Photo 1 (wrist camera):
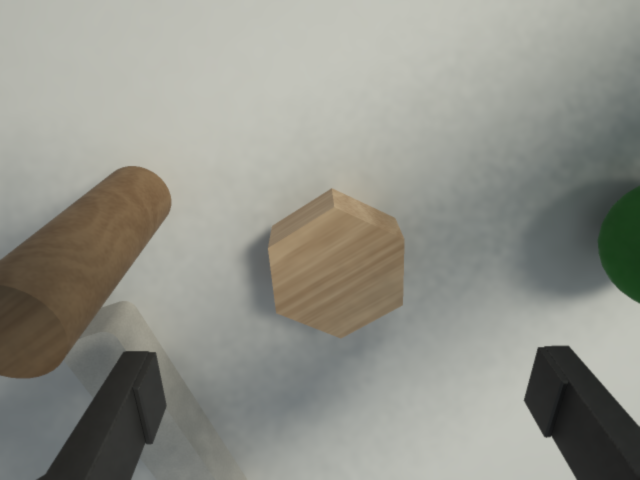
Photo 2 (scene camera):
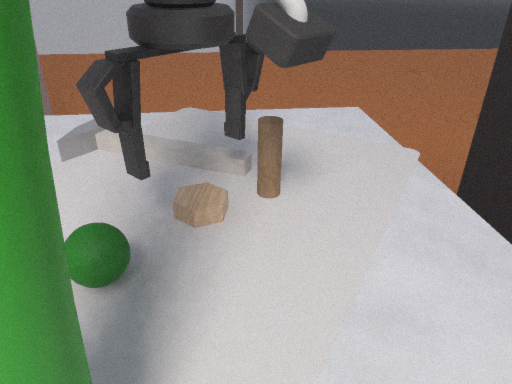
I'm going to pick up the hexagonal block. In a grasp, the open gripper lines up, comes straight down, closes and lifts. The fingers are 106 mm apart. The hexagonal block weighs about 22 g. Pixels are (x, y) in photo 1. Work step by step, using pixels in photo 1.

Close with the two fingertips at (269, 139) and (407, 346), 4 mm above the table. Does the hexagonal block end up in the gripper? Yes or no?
Way in: clear.
The fingers overlap it by 15 mm from their tips.
Width at the pads: 47 mm
Once gripped, the pads press on it head-on.
Weight: about 22 g
Center of mass: (336, 264), 5 mm horizontally from the middle of where it's gripped
The pads can hold that.
Answer: Yes
